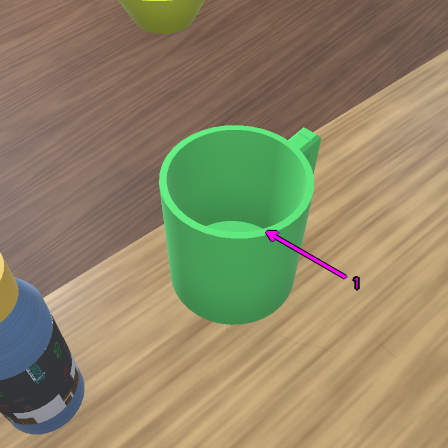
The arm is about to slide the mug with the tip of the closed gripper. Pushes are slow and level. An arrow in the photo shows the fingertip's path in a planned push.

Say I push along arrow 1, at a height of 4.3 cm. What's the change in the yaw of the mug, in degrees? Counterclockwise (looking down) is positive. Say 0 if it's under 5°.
0
